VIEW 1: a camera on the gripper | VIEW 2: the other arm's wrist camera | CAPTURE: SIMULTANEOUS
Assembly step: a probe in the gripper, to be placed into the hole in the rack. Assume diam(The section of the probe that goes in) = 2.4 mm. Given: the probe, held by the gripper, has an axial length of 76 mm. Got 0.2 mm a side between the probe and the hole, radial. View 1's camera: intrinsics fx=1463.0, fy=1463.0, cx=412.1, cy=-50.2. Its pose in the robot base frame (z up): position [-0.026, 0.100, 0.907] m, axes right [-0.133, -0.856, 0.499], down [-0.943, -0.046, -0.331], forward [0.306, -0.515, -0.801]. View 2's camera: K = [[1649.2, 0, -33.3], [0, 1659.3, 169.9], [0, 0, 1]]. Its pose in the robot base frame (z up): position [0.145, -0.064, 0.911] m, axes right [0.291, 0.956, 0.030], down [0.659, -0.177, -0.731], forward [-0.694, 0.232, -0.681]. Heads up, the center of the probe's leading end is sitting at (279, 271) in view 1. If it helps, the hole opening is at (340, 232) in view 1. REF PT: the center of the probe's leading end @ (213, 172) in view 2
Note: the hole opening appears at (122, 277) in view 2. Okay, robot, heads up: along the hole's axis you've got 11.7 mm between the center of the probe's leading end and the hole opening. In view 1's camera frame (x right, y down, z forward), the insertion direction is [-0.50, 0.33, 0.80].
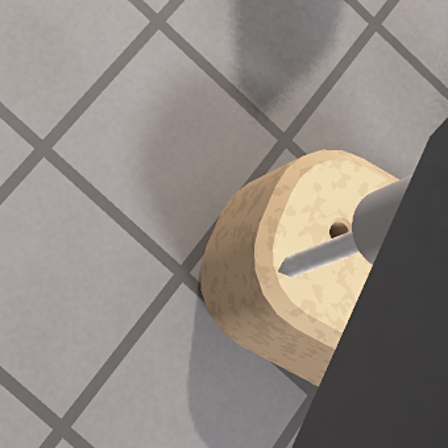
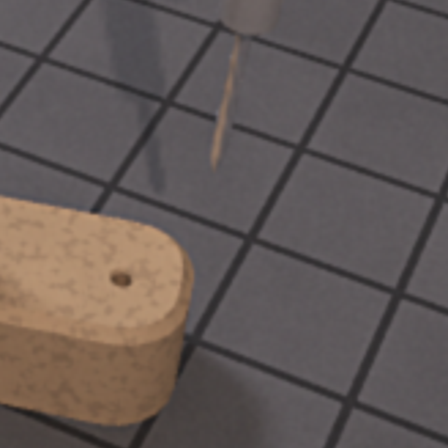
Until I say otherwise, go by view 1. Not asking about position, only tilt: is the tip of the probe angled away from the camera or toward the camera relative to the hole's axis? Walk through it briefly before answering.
If it were straight, the probe would be seen about 27° from end-on
It's seen about 25° from end-on
Its rear end leans 27 - 25 = 2° toward the camera, so its tip points away from the camera
So: away
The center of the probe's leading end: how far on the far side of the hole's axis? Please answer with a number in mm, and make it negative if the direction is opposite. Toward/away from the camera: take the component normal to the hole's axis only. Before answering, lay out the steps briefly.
View 1: tip at (279, 271), hole at (340, 232)
View 2: tip at (213, 172), hole at (122, 277)
Let g be the gap along the axis, d the offset away from view 1's camera, and s the offset downward in view 1
s ≈ 1.8 mm
In view 1 it looks -8.2 mm out along the axis: 0.49 g + 0.87 d - 0.01 s = -8.2
In view 2 it looks 16.6 mm out along the axis: 0.69 g - 0.47 d + 0.54 s = 16.6
Solving: g = 11.7 mm, d = -16.0 mm
So: -16.0
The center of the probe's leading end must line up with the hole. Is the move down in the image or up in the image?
up
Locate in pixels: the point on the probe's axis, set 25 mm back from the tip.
(376, 233)
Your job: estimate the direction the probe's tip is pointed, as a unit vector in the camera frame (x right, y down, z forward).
[-0.47, 0.33, 0.82]
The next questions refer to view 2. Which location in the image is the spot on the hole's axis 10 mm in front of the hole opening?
(129, 227)
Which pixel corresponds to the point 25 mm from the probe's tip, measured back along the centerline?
(244, 32)
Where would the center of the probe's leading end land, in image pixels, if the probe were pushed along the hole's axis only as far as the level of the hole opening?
(203, 230)
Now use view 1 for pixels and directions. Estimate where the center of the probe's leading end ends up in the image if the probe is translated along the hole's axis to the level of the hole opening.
(238, 285)
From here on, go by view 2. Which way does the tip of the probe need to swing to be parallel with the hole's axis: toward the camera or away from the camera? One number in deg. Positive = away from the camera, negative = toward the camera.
+1
